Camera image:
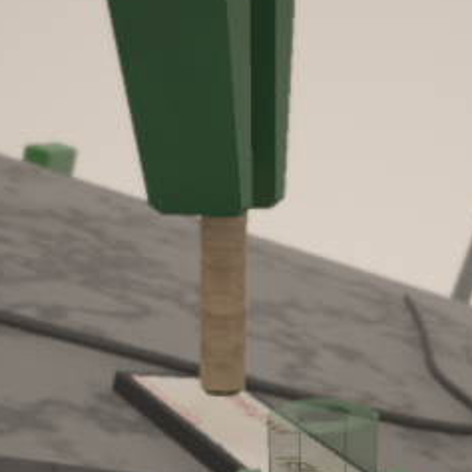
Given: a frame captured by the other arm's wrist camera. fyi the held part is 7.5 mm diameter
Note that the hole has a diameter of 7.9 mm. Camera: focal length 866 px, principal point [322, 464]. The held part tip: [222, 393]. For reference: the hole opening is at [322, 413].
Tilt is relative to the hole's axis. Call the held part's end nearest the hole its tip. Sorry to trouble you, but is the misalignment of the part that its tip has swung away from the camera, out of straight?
No

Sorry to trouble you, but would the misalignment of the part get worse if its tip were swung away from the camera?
No

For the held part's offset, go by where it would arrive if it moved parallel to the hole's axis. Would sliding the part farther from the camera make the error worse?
Yes

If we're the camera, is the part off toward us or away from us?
away from us

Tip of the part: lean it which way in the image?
Right

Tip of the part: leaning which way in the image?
Left

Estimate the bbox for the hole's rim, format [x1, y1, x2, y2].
[297, 406, 346, 420]

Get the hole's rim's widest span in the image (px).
49 px

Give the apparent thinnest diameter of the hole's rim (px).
15 px

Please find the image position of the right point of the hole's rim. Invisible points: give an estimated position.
[346, 412]

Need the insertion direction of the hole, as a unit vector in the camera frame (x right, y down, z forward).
[0.01, 0.93, 0.36]

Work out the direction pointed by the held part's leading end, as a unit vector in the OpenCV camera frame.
[-0.04, 0.97, 0.25]

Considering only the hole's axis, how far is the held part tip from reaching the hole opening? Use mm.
1.5 mm

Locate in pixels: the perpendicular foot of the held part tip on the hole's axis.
[322, 404]

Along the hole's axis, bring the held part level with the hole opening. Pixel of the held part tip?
[222, 402]
